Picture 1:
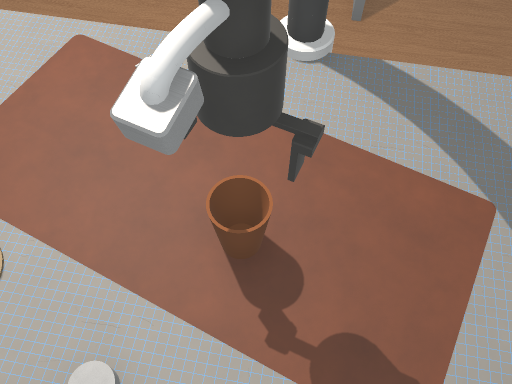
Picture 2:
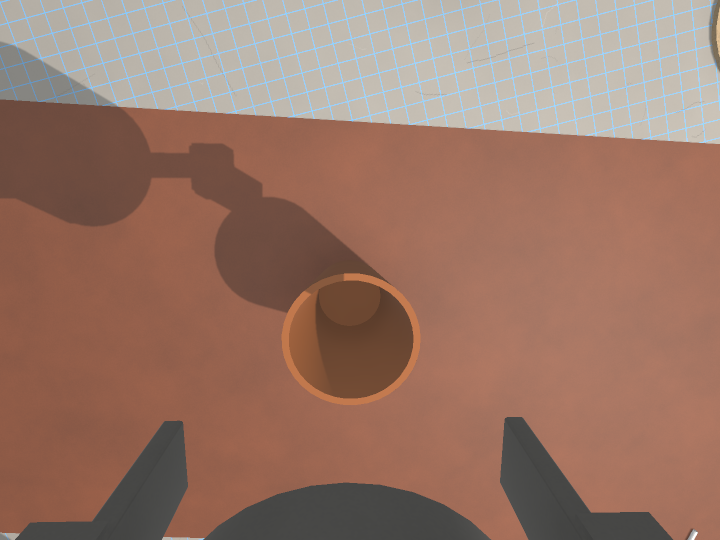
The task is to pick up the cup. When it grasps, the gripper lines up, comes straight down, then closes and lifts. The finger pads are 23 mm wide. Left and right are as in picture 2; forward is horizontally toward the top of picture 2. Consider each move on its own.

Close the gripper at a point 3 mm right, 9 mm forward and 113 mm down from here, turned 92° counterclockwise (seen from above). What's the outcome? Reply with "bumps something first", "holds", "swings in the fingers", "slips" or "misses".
holds

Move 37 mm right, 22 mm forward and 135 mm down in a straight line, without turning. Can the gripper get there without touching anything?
No.

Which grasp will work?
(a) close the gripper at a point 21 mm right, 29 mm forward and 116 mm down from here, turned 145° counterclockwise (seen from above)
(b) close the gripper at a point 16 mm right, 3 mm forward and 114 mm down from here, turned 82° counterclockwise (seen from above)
(b)

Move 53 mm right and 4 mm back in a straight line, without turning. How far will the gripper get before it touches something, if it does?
All the way

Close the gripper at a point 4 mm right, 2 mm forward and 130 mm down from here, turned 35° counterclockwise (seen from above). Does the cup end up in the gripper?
Yes.

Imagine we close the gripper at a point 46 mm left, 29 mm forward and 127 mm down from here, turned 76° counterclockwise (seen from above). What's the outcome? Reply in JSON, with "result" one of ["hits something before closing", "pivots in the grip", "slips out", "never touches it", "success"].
{"result": "never touches it"}

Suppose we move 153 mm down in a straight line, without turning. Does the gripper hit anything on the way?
Yes.

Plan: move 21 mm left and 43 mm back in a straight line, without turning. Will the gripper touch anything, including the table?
No.

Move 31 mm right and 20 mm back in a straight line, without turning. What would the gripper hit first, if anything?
Nothing

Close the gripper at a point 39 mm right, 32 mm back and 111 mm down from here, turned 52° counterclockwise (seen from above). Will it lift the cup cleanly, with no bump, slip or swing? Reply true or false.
false

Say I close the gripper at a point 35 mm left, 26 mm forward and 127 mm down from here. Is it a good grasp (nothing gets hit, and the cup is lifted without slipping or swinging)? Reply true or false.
false

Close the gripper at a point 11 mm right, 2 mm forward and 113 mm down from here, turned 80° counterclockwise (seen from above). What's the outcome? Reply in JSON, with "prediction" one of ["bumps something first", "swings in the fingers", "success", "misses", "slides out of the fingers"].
{"prediction": "success"}
